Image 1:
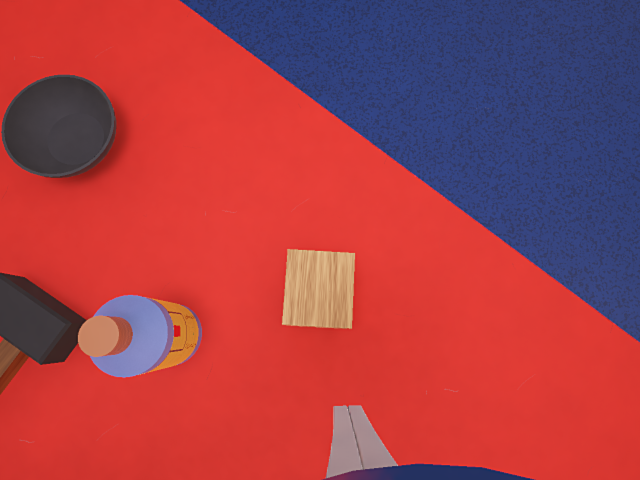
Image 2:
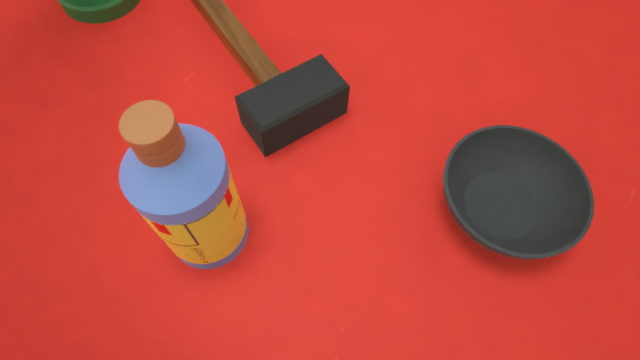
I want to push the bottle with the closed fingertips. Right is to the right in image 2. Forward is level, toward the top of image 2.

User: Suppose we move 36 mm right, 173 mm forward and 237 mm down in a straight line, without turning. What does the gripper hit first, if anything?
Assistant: Nothing
